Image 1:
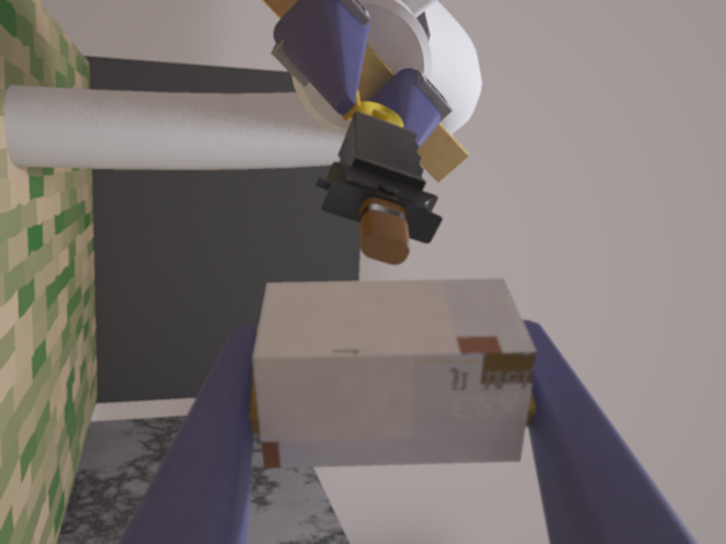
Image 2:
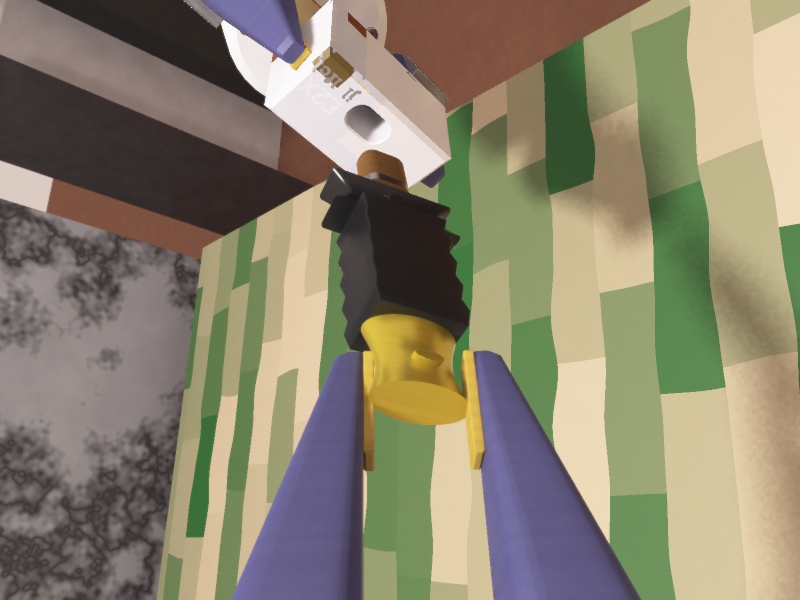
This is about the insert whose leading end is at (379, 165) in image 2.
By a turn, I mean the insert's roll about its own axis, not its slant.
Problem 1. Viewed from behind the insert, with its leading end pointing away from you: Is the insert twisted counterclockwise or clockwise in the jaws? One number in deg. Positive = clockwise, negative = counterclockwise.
+25

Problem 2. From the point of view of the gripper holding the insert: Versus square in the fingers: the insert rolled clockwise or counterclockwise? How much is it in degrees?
clockwise, 25 degrees

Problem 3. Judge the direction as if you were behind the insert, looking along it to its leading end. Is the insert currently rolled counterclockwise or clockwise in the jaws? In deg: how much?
clockwise, 25 degrees

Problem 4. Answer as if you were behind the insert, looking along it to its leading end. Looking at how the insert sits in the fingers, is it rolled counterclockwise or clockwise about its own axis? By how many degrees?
clockwise, 25 degrees
